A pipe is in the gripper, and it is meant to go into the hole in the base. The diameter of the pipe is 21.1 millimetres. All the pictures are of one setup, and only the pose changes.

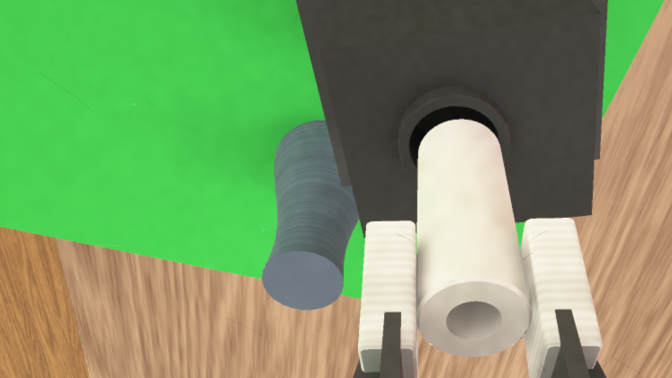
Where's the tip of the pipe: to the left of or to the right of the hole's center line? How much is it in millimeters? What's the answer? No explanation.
1 mm right
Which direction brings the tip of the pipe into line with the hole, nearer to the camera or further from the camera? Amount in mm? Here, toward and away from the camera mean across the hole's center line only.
2 mm nearer
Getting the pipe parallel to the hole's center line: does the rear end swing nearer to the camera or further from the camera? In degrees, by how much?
0°
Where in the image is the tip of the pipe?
(459, 155)
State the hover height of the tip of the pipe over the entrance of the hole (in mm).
1

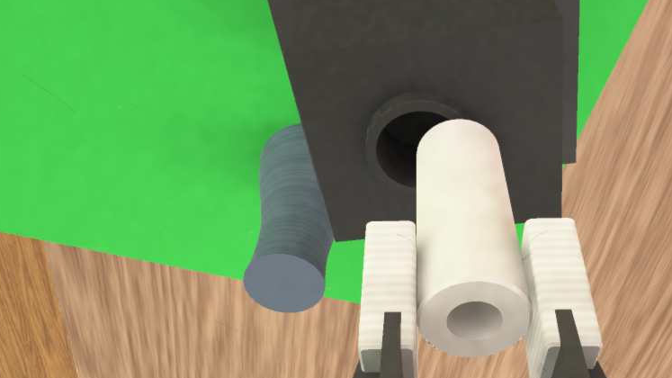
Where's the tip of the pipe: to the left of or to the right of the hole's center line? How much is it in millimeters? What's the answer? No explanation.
9 mm right
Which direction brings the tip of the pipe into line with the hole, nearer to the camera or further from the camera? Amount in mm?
1 mm nearer
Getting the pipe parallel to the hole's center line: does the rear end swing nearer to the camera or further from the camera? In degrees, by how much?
0°
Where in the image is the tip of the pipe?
(458, 155)
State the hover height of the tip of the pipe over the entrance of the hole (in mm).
1

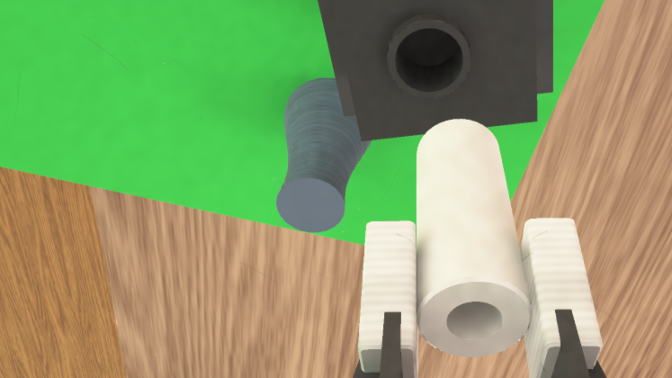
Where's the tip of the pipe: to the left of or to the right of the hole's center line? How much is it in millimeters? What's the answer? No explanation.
7 mm right
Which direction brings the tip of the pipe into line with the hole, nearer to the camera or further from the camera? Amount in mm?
1 mm further
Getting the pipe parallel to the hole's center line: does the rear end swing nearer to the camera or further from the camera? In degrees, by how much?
0°
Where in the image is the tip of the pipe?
(458, 155)
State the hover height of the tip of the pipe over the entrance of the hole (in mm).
62

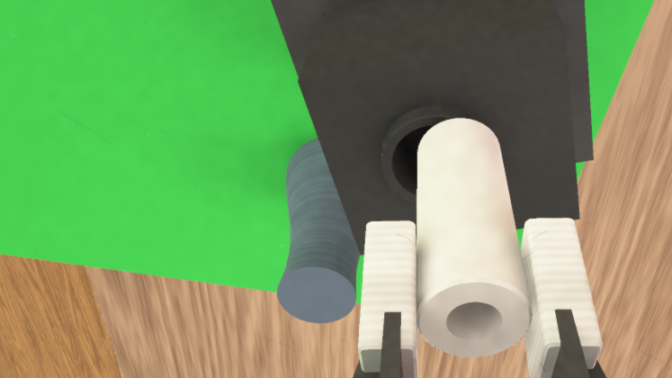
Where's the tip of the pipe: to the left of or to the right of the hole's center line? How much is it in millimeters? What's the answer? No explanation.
6 mm right
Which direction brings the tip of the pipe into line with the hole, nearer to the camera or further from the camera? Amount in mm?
4 mm further
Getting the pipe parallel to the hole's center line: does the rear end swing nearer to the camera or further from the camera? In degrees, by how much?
0°
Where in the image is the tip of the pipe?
(458, 154)
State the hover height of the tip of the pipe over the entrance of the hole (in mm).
3

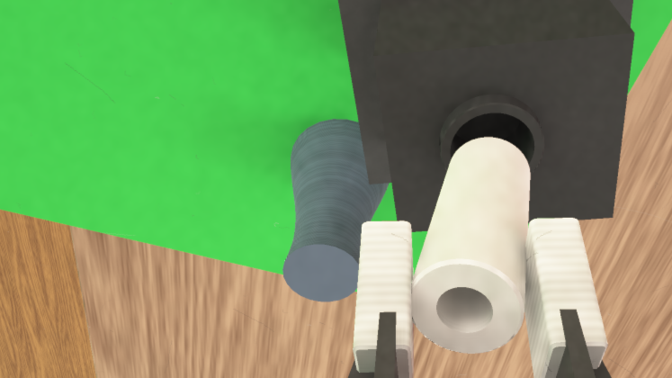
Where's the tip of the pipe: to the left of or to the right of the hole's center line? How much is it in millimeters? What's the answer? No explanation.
2 mm left
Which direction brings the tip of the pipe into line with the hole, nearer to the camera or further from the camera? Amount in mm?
0 mm
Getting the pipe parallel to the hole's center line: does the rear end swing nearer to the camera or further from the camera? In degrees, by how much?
10° further
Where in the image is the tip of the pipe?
(488, 175)
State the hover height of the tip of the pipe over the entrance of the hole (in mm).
12

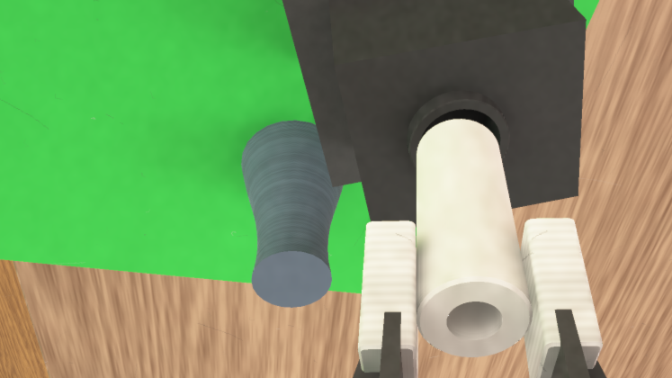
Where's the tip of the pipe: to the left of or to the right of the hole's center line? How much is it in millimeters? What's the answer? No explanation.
1 mm left
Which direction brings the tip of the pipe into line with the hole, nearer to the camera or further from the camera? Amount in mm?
7 mm further
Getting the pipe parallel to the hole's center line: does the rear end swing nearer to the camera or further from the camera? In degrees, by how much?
4° further
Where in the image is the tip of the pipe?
(458, 155)
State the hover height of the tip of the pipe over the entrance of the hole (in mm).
14

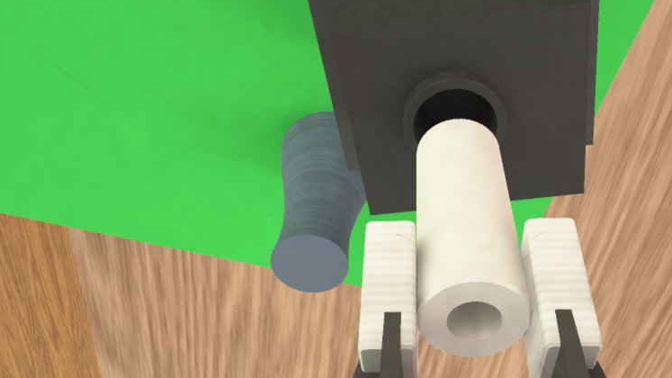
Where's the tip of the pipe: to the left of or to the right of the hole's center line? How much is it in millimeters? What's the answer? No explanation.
0 mm
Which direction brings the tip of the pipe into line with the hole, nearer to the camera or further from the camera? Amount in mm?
0 mm
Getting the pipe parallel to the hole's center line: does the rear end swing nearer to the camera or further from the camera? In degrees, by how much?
0°
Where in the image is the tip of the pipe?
(458, 155)
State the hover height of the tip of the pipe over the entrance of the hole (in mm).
15

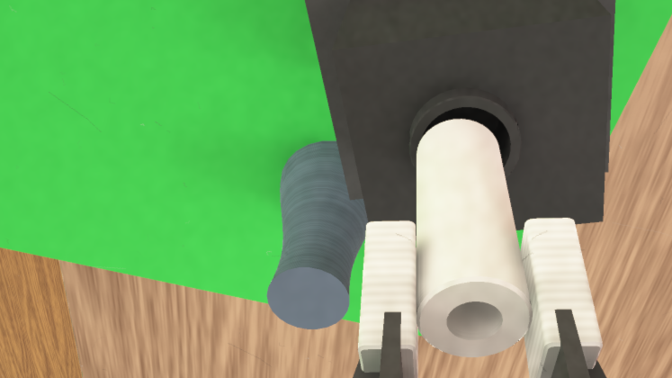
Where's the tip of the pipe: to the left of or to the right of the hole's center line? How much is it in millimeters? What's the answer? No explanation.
2 mm left
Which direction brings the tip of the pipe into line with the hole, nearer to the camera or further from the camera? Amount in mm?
1 mm nearer
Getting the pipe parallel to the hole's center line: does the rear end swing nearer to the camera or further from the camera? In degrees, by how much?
3° nearer
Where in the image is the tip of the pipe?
(458, 155)
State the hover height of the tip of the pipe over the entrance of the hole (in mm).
1
